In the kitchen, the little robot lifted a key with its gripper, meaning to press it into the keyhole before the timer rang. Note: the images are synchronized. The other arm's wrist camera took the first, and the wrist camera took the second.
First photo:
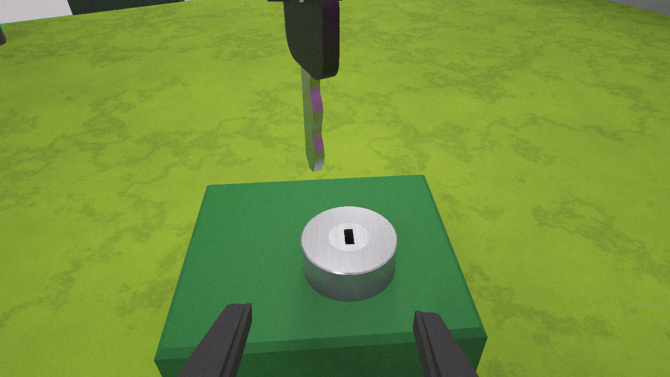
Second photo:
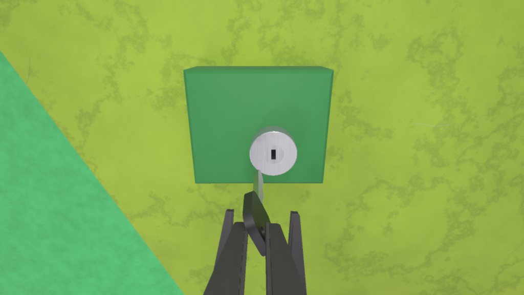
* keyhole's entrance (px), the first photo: (349, 236)
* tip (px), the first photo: (315, 168)
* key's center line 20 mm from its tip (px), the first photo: (312, 100)
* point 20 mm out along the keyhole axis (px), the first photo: (349, 182)
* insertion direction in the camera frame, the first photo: [0.01, 0.80, 0.60]
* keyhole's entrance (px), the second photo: (273, 154)
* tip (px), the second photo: (258, 172)
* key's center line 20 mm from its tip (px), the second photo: (258, 194)
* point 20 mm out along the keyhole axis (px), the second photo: (275, 169)
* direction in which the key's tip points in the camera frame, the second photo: [-0.01, -0.41, 0.91]
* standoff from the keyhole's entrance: 24.9 mm
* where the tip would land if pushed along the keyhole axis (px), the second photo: (258, 153)
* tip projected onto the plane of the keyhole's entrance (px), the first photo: (319, 237)

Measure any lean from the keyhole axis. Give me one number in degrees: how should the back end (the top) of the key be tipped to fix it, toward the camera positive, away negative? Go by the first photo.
-3°

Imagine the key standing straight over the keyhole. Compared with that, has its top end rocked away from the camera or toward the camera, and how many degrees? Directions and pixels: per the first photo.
Toward the camera, 3 degrees.

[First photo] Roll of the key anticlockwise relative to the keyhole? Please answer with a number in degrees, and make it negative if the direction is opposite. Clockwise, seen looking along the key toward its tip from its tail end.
23

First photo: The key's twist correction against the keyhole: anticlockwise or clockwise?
The twist correction is clockwise.

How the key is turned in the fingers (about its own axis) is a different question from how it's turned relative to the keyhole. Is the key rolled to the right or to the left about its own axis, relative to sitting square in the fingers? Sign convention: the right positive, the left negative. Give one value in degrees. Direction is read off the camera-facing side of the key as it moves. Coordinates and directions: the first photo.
26

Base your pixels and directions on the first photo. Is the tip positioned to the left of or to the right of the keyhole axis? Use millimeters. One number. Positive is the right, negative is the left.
-8.8

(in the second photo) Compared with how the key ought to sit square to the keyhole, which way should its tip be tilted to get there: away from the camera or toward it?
Away from the camera

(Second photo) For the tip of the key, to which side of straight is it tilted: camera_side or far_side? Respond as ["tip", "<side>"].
["tip", "camera_side"]
